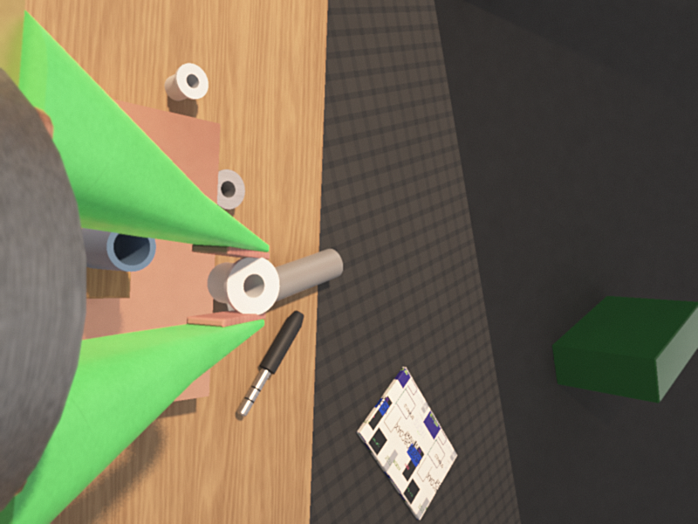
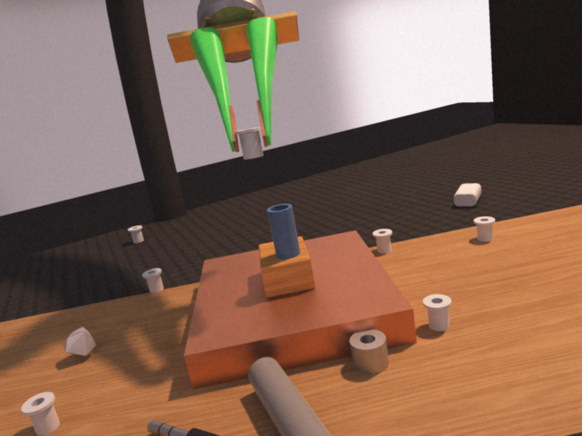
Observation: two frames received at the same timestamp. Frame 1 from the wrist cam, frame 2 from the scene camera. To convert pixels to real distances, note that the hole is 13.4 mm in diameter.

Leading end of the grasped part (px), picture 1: (225, 282)
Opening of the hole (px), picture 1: (132, 246)
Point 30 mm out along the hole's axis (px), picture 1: (170, 247)
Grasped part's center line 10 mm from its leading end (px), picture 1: (240, 284)
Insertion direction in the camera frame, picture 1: [-0.69, -0.02, 0.72]
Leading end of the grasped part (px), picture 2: (253, 157)
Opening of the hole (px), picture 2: (279, 207)
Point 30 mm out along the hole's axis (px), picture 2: (271, 166)
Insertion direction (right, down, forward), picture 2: [0.17, 0.94, 0.30]
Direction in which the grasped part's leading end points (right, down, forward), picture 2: [0.18, 0.96, 0.22]
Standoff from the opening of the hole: 41 mm
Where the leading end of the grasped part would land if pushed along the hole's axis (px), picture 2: (265, 216)
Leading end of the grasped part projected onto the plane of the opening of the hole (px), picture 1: (168, 277)

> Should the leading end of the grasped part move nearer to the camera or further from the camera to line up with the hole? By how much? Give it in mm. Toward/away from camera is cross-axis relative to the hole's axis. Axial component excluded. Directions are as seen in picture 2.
14 mm further

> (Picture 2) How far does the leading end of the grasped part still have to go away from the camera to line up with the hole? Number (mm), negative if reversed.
14

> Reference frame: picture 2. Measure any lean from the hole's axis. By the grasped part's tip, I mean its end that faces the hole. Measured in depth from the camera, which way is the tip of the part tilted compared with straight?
Toward the camera

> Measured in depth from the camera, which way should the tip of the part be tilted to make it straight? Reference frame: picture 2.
Away from the camera

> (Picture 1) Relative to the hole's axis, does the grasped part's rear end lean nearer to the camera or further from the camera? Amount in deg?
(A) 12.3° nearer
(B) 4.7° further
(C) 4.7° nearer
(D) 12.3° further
C

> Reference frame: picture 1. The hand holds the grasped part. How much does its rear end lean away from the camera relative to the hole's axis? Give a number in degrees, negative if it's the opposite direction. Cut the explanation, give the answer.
-4.7
